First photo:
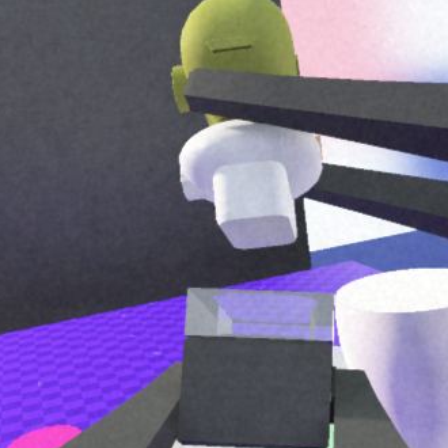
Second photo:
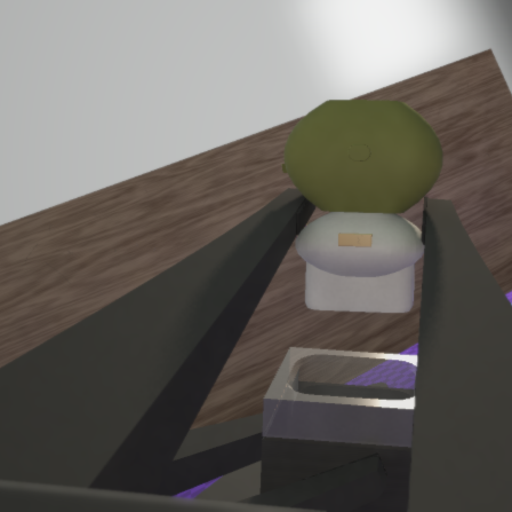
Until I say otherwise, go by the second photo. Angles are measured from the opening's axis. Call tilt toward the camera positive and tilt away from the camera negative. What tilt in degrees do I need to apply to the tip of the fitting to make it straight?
-8°
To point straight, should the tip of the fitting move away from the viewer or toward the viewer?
away
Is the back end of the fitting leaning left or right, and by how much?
Left, 2°
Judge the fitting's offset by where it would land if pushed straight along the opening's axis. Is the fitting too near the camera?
No
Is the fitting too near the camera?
No
